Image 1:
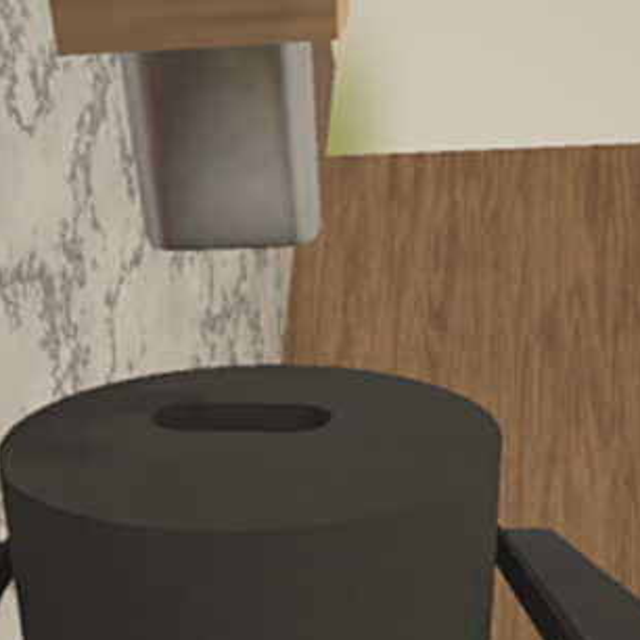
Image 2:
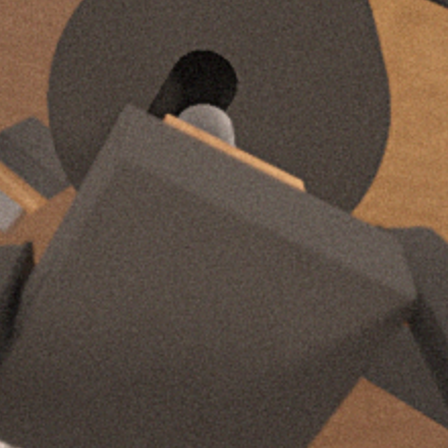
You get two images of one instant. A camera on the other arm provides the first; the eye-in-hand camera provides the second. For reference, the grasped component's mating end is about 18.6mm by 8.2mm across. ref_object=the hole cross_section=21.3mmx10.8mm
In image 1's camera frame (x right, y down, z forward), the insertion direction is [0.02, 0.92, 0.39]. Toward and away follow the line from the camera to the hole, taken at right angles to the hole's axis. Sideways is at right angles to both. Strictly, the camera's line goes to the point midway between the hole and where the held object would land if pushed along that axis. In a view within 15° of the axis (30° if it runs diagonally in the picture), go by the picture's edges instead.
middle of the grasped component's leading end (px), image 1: (233,237)
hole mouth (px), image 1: (240,416)
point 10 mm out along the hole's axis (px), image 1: (236,331)
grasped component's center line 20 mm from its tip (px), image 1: (212,32)
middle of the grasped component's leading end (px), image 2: (184,159)
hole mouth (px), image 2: (186,110)
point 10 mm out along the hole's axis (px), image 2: (178,129)
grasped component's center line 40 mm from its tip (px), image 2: (187,323)
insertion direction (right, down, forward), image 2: [0.09, -0.39, 0.92]
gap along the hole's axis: 20.6 mm
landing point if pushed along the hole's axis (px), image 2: (200,115)
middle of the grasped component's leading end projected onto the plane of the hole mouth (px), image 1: (241,423)
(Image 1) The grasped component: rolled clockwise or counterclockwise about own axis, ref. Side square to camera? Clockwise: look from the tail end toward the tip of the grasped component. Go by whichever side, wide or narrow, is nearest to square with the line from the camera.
clockwise
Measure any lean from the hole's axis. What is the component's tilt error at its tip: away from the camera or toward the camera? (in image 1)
The tip is off by 9° away from the camera.
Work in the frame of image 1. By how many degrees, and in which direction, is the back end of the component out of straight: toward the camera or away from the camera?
9°, toward the camera
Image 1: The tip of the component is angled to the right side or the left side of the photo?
It is angled to the right side.
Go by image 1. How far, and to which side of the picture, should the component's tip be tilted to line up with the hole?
3° to the left
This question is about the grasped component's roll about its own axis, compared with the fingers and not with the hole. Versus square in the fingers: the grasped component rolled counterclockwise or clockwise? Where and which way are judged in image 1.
clockwise
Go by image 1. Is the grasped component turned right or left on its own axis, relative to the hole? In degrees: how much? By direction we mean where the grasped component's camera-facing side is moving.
right, 1°
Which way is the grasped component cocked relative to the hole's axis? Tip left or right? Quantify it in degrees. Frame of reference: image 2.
left, 9°
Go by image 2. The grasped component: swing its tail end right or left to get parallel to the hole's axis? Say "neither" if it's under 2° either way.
left
